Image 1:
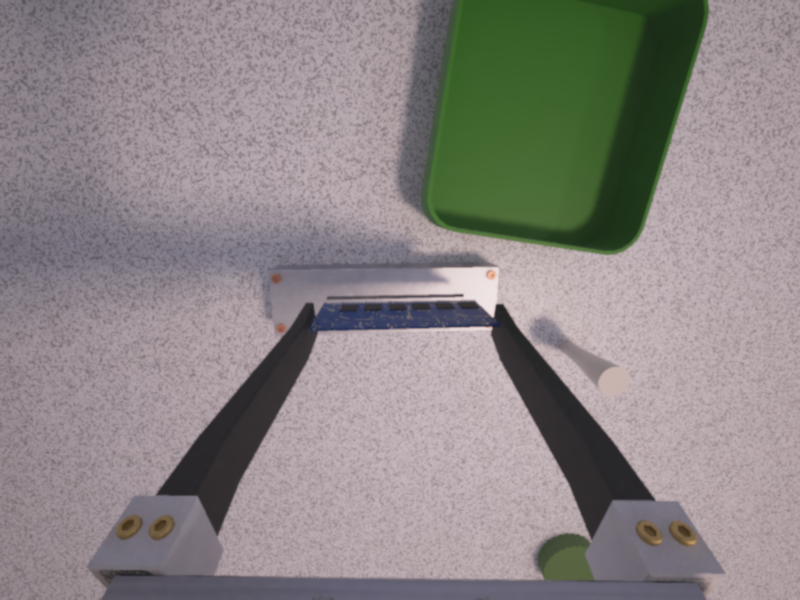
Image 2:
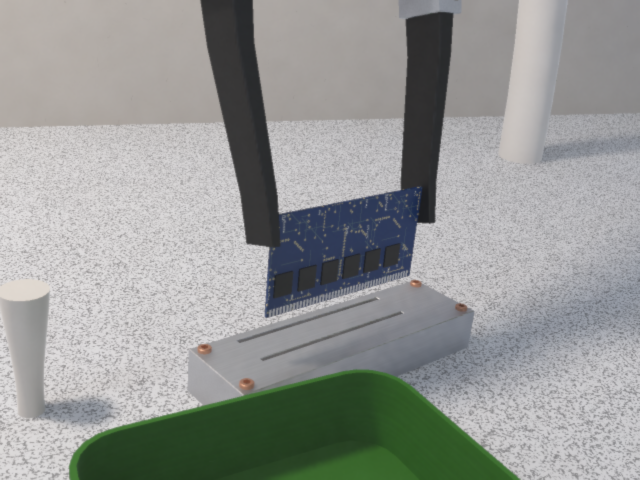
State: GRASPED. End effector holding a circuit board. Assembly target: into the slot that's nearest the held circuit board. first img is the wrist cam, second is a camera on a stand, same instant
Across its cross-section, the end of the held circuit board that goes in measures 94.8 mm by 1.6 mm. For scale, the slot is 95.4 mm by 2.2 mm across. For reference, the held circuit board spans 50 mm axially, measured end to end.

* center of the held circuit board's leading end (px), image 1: (400, 302)
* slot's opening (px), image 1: (395, 296)
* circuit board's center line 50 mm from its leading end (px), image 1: (405, 327)
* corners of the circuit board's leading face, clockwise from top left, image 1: (328, 302), (470, 299), (470, 301), (328, 304)
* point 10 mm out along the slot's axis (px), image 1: (396, 300)
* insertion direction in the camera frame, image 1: [-0.05, -0.25, 0.97]
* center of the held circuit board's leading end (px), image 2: (342, 295)
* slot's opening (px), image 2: (337, 334)
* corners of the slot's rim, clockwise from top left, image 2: (263, 357), (398, 312), (401, 313), (266, 359)
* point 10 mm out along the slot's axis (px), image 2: (339, 316)
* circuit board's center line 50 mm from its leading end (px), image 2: (352, 200)
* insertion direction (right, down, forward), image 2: [-0.09, 0.92, 0.38]
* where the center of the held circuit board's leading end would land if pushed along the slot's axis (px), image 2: (337, 336)
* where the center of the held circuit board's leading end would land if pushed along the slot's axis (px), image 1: (398, 293)

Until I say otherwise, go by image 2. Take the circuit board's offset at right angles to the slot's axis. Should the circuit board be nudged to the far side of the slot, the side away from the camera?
Yes

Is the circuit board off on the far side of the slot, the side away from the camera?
No

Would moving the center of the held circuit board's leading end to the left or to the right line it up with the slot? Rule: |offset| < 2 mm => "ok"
ok

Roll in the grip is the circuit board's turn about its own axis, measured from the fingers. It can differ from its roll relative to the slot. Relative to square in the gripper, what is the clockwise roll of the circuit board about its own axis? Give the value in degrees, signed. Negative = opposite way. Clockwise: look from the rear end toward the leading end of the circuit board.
-1
